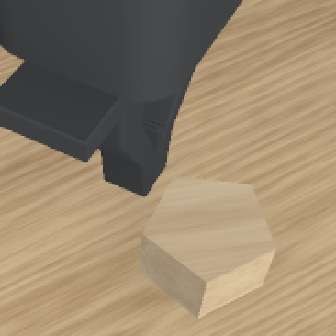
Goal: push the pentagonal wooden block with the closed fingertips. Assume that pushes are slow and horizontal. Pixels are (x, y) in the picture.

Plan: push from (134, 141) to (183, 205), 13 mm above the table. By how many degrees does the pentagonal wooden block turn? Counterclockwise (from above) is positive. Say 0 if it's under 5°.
0
